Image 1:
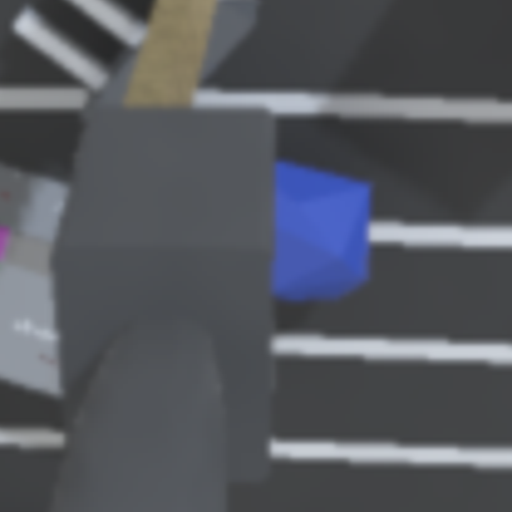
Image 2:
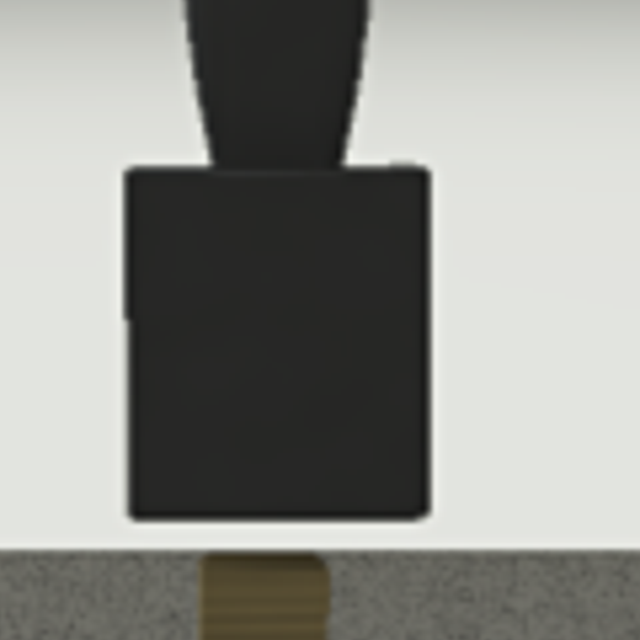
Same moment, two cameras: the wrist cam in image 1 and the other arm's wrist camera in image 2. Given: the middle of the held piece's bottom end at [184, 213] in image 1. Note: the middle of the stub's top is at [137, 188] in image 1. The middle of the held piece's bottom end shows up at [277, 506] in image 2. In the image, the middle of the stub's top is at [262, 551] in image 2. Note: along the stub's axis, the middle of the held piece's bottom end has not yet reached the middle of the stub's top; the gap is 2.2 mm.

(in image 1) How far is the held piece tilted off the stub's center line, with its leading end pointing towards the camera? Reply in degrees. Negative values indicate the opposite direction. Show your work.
Leading end at [184, 213]
30 mm back along its center line: [155, 440]
If it were straight, that would be at [137, 441]
The difference has a component of 4.5 px closer to the camera
At about 12.22 px/mm, that's 4.5 / 12.22 = 0.4 mm
Its rear end leans asin(0.4 / 30) = 1° that way, so its leading end points farther from the camera
=> -1
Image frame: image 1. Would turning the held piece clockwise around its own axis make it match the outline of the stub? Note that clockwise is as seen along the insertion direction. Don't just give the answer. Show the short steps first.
Across its leading end, its midline runs from [94, 212] to [274, 214]
Matched to the stub, that would run from [94, 219] to [274, 207]
So it's rolled about 5° clockwise
=> No
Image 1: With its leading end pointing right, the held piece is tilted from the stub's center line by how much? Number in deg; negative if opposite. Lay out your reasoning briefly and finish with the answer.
Leading end at [184, 213]
30 mm back along its center line: [155, 440]
If it were straight, that would be at [137, 441]
The difference has a component of 17.5 px right
At about 15.59 px/mm, that's 17.5 / 15.59 = 1.1 mm
Its rear end leans asin(1.1 / 30) = 2° that way, so its leading end points left
=> -2
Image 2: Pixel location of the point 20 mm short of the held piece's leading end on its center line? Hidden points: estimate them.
[277, 200]
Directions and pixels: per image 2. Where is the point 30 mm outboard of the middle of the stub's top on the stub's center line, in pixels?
[263, 82]
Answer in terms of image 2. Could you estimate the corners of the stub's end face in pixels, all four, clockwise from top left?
[210, 549], [312, 548], [314, 553], [212, 554]
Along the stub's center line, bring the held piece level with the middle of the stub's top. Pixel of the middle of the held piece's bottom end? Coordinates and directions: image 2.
[277, 540]
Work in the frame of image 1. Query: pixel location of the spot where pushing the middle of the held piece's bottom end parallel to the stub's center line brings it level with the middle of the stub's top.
[186, 200]
